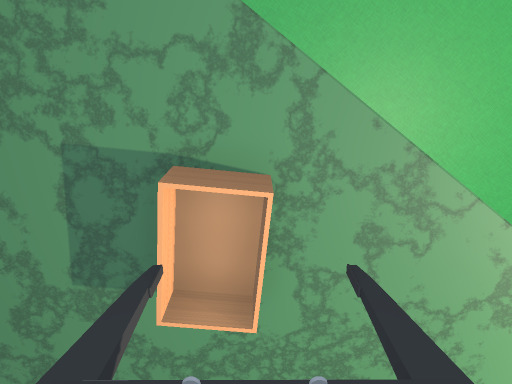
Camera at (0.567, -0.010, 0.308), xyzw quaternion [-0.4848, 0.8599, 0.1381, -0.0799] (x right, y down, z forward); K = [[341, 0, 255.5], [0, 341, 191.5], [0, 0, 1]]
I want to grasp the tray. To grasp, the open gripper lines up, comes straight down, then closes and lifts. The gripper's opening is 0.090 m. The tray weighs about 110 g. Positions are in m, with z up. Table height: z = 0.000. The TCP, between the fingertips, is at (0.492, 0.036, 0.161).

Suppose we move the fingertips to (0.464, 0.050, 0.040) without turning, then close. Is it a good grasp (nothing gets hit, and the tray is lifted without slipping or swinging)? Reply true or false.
true

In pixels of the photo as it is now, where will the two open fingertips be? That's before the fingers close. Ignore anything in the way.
(205, 225) and (309, 225)

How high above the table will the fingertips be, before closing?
0.040 m

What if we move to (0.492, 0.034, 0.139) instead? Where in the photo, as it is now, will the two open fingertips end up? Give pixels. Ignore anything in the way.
(175, 245) and (337, 245)

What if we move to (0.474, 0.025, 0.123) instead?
(210, 250) and (358, 249)
